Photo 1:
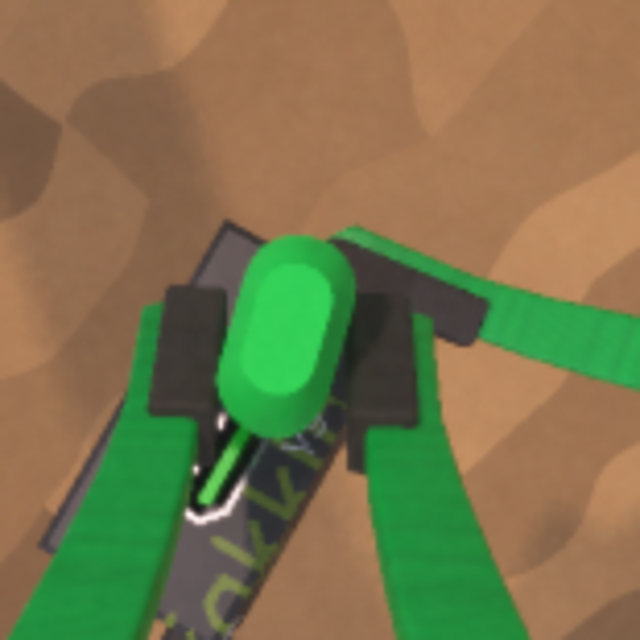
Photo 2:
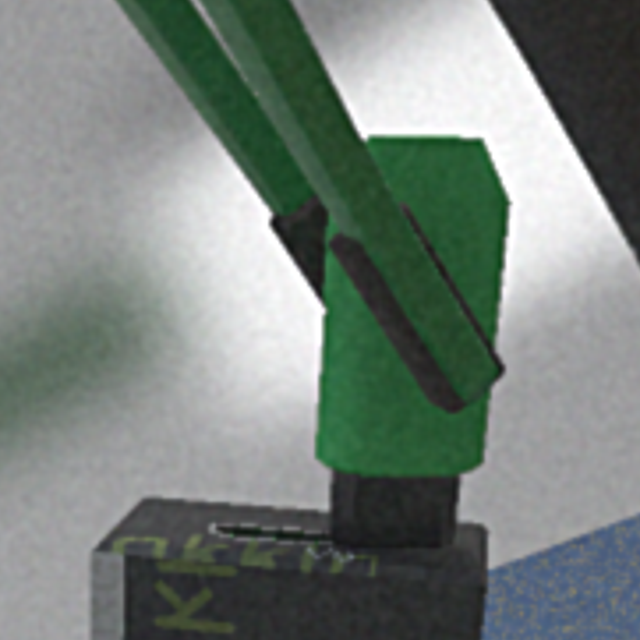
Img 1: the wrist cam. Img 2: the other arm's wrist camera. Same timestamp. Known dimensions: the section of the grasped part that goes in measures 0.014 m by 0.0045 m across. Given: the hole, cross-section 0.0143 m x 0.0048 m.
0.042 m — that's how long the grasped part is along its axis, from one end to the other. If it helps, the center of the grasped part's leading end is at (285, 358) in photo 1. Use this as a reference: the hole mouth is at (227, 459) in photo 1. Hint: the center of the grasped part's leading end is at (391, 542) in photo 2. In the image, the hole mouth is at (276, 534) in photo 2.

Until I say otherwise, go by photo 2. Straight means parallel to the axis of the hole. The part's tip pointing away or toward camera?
away
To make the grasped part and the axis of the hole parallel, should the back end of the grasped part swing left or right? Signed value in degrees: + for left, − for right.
0
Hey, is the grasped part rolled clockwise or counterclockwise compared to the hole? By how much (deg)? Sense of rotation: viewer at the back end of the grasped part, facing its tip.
Counterclockwise, 14 degrees
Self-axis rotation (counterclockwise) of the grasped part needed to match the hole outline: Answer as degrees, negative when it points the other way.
-14
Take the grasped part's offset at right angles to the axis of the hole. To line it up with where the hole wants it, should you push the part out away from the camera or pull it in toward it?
Push out
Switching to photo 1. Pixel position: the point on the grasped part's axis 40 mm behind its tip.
(286, 330)
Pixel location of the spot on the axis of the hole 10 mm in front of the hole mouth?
(220, 456)
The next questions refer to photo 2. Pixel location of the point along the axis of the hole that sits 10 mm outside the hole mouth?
(281, 447)
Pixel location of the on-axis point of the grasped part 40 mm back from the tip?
(423, 162)
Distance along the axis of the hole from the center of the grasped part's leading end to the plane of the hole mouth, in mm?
0.3 mm
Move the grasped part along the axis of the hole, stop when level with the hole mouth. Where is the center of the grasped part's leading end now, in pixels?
(391, 544)
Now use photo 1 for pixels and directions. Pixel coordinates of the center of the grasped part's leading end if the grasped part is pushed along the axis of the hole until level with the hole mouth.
(285, 359)
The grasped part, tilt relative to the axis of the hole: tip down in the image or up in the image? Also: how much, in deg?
Up, 1 degree
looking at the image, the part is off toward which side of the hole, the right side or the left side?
the right side
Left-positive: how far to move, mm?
6.6 mm
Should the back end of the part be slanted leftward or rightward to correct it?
It should be slanted leftward.
